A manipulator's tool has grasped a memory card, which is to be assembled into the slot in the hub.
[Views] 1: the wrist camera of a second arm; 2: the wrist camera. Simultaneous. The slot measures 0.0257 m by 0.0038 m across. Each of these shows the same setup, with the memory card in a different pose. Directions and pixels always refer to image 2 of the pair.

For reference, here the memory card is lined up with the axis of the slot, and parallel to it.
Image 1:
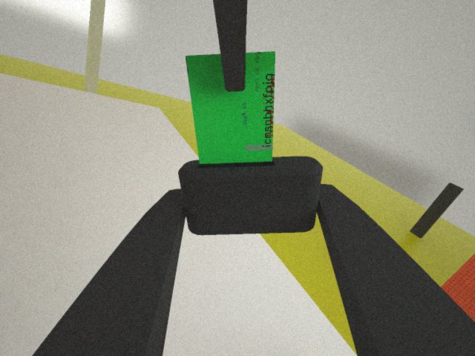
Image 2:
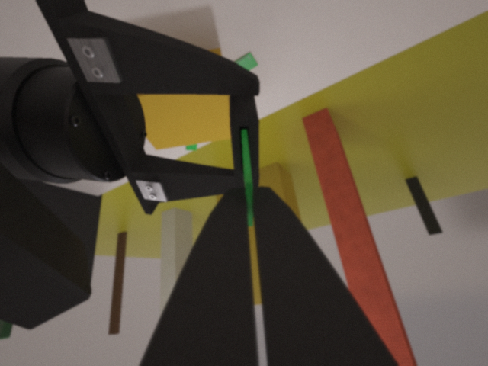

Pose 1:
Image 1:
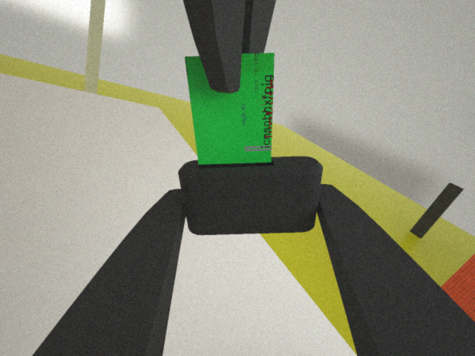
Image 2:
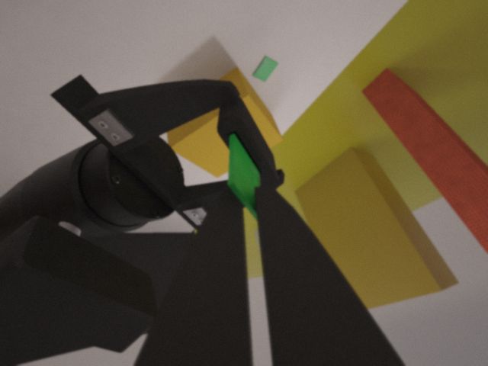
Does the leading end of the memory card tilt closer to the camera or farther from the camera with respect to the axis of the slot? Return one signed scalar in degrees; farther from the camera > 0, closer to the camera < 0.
0
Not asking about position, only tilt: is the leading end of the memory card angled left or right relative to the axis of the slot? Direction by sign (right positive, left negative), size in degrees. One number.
0
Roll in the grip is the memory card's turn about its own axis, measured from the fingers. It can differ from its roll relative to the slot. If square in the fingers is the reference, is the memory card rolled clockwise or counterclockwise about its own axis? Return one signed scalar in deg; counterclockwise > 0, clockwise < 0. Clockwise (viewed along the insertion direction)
+26
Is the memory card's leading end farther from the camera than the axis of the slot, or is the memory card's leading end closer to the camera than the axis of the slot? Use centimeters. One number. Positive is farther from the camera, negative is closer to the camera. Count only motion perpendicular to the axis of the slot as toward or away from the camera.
0.0

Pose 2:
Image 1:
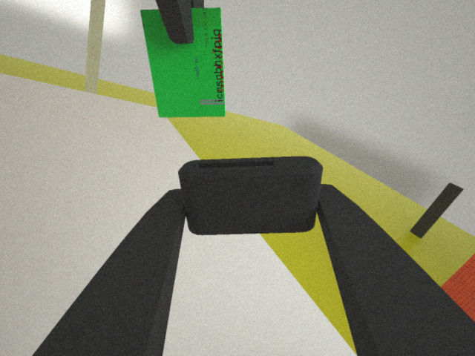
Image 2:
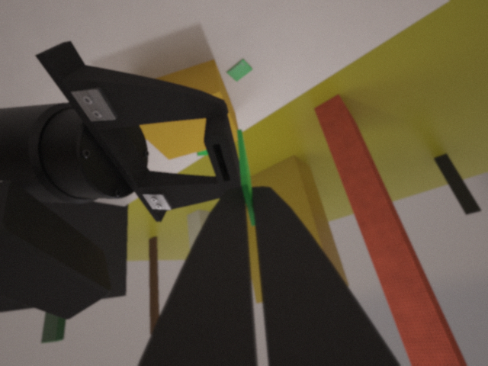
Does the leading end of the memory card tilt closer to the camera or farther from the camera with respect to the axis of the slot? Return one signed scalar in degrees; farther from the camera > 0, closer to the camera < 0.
-1
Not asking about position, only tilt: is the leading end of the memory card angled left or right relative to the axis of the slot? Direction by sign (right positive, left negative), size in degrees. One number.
-1
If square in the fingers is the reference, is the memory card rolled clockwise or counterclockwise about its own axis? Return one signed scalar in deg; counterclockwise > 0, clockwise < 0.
+7
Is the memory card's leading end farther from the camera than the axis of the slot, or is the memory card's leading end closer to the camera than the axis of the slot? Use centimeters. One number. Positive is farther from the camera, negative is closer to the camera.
-1.8
